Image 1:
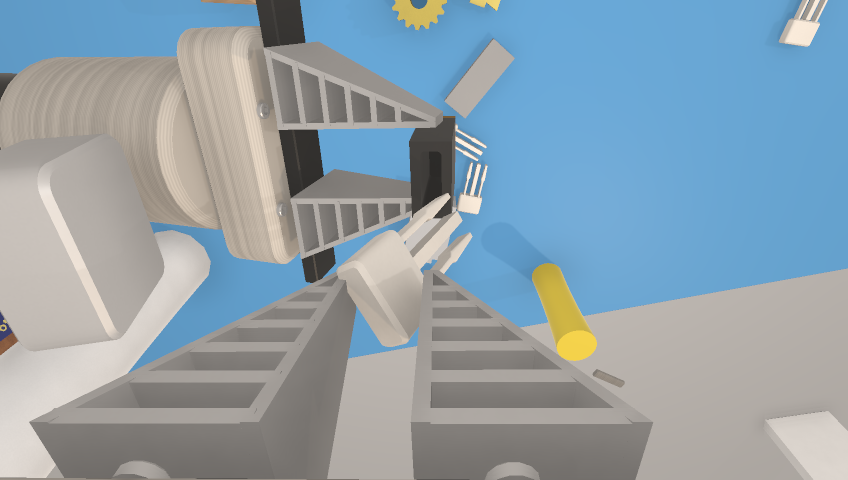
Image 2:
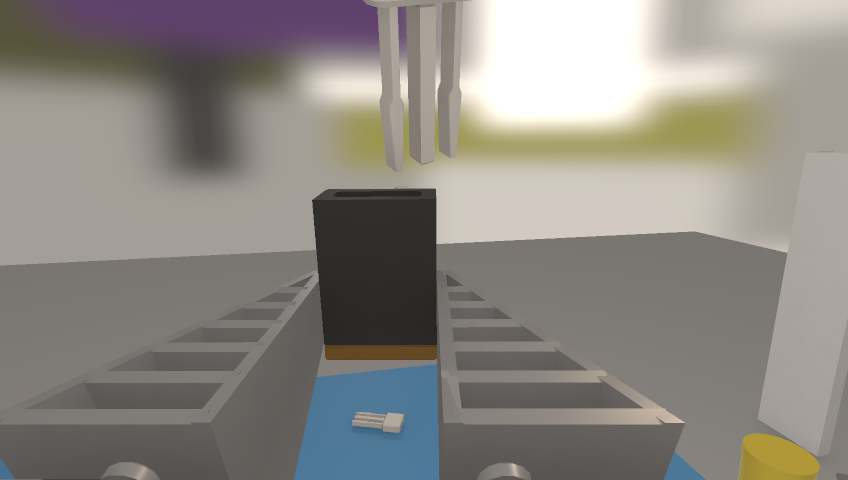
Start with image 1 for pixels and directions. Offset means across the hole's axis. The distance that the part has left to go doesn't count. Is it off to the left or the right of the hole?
right
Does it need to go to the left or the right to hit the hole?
left
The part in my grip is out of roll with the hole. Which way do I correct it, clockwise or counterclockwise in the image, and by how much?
Clockwise, by 32°.
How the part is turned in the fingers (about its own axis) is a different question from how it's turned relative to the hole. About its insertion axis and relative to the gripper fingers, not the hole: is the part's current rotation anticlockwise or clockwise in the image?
anticlockwise
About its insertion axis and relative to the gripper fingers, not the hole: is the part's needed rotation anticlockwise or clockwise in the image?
clockwise
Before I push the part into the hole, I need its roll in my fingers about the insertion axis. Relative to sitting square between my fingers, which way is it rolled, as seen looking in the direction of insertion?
Counterclockwise
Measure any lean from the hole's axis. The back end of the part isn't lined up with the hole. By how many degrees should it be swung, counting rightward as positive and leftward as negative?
+19°
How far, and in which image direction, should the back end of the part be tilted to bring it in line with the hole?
19° to the right
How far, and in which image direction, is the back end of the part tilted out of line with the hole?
19° to the left
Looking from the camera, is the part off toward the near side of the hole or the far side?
Far side
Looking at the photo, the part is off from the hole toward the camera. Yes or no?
No
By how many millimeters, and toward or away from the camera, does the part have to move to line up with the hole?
8 mm toward the camera.
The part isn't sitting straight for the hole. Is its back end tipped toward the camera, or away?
Away
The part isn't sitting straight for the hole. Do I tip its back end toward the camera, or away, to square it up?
Toward
